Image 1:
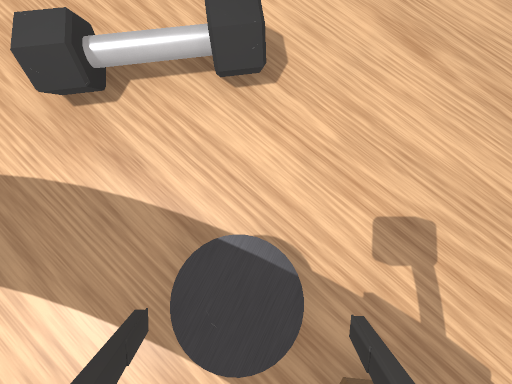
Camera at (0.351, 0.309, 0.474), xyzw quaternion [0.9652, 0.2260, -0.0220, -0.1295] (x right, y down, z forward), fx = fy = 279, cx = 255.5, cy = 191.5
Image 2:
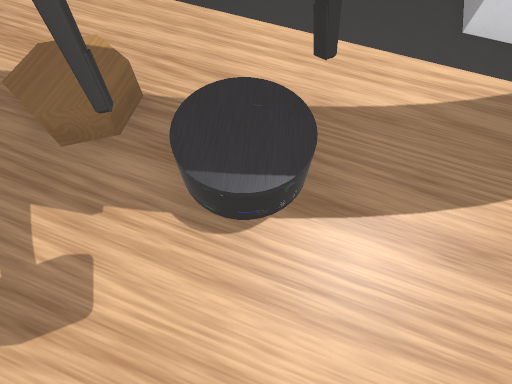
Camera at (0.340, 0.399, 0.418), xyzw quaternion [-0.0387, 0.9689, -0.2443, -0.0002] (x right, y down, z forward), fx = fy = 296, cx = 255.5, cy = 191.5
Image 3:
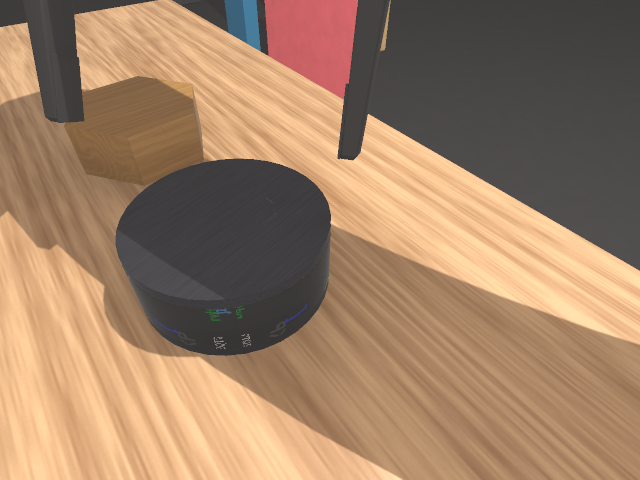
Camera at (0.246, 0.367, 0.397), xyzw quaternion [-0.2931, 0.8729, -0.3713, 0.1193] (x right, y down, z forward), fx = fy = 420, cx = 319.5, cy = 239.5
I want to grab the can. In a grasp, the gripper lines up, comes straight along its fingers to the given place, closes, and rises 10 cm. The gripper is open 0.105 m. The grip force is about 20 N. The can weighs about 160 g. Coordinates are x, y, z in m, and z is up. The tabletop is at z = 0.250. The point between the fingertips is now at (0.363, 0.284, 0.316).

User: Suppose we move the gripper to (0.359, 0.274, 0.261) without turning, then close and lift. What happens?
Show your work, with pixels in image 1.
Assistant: Open fingertips: (164, 315) and (314, 320)
Their height above the table: 0.011 m
Way in: clear.
The fingers overlap it by 0.029 m from their tips.
Width at the pads: 0.082 m
Once gripped, the pads press on it about 10° from head-on.
Weight: about 160 g
Center of mass: (238, 298)
The pads can hold that.
Answer: It's held firmly, and lifts cleanly.

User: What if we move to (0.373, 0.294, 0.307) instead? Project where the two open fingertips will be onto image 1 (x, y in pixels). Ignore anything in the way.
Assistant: (180, 306) and (368, 312)

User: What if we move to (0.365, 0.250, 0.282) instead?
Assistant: (142, 364) and (314, 369)

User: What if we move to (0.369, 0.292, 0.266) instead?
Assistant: (188, 298) and (338, 303)

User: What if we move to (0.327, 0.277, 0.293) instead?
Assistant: (105, 294) and (278, 299)

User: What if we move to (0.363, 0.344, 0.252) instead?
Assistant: (217, 230) and (349, 235)

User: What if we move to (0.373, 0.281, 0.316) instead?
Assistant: (162, 334) and (366, 340)

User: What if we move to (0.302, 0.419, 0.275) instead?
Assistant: (191, 108) and (323, 113)
